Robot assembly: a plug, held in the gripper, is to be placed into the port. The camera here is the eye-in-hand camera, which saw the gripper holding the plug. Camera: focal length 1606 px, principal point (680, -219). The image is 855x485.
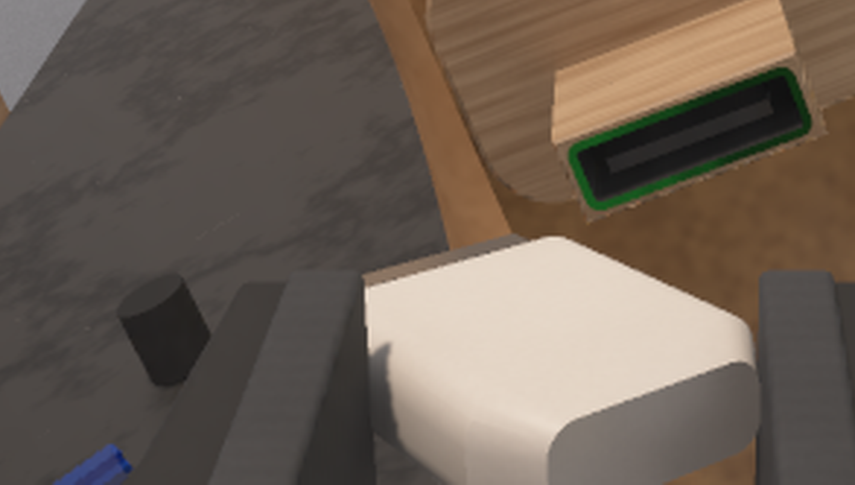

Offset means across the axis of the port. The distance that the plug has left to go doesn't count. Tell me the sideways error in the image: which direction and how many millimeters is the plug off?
Left, 31 mm
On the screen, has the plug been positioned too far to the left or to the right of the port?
It has been positioned too far to the left.
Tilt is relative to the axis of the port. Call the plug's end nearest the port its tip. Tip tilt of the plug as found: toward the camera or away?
As found, the tip is tilted 14° away from the camera.
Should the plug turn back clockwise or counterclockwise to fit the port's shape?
counterclockwise
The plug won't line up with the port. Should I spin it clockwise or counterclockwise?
Spin it 21° counterclockwise.
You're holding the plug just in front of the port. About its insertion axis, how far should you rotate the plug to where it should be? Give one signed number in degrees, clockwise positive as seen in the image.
-21°
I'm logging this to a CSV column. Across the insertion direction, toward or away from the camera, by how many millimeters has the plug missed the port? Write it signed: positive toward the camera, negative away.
-10
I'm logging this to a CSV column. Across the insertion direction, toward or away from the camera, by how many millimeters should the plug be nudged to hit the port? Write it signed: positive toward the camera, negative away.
10
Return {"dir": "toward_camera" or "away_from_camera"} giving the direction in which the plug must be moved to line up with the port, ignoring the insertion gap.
{"dir": "toward_camera"}
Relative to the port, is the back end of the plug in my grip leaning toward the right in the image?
Yes
